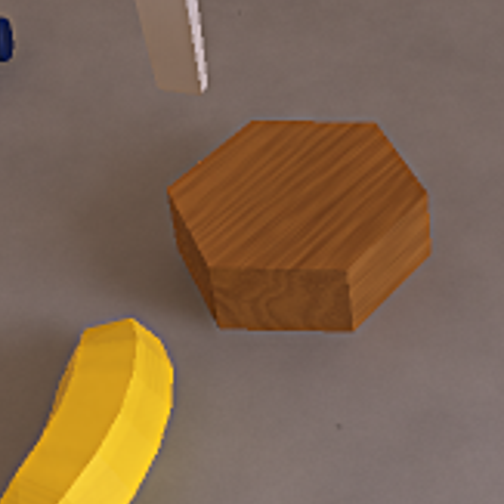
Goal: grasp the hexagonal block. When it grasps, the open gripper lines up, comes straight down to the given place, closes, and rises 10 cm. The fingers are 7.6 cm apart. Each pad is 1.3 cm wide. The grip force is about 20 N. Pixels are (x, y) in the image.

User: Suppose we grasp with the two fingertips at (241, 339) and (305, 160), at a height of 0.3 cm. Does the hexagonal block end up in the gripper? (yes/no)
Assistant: yes
